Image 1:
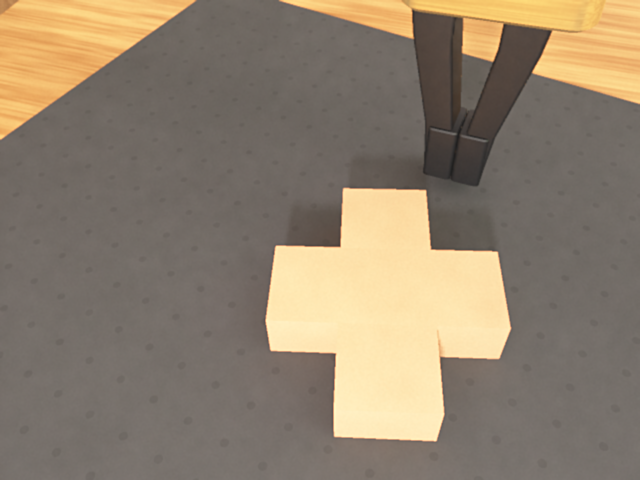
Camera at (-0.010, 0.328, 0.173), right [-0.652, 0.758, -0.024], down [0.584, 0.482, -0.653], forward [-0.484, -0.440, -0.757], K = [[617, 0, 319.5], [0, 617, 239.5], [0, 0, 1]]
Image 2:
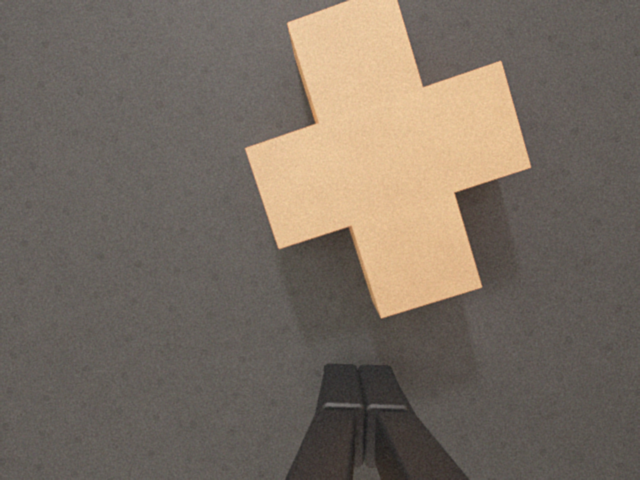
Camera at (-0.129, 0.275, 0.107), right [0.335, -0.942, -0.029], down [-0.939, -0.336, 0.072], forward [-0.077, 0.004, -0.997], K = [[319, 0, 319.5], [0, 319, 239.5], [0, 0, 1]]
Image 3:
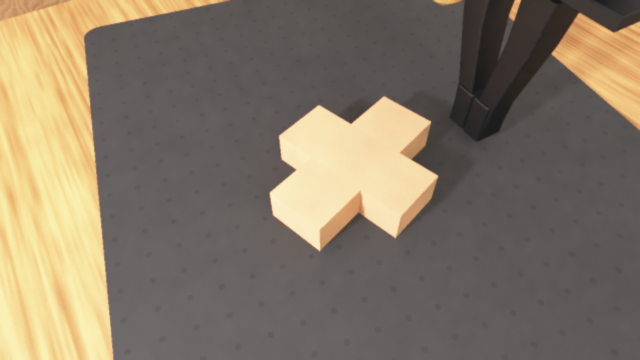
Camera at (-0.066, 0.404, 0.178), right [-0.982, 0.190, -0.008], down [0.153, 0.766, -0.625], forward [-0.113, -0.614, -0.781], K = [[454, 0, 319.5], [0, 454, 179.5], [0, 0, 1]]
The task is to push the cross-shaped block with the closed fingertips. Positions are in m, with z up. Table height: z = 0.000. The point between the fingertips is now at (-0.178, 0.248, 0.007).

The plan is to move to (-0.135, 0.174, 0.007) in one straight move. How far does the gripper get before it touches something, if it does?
All the way
